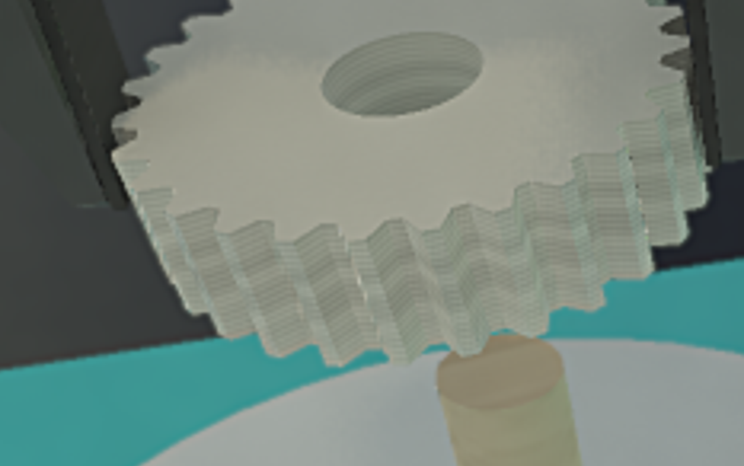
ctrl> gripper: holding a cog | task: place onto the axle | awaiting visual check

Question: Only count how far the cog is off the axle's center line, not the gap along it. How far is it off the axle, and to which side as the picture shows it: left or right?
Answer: 1.8 mm to the left
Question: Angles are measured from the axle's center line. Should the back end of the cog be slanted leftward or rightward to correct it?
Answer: It should be slanted rightward.
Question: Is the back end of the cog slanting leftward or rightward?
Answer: It slants leftward.
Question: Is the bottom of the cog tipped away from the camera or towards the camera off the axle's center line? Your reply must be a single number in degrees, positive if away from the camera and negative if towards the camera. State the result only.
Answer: +1
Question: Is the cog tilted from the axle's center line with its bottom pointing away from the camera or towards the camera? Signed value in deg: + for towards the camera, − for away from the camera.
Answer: -1
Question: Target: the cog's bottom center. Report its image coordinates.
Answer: (441,195)
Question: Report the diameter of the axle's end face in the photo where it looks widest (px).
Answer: 129 px
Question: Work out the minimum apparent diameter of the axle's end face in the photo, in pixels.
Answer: 74 px
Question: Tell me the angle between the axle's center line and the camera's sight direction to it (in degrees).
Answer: 55°
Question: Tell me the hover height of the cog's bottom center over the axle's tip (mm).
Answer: 20.8 mm
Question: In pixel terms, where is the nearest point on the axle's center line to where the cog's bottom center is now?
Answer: (460,194)
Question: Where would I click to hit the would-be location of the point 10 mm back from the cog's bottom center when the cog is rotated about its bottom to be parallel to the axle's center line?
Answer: (419,99)
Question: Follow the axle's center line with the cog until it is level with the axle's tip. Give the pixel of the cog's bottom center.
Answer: (482,372)
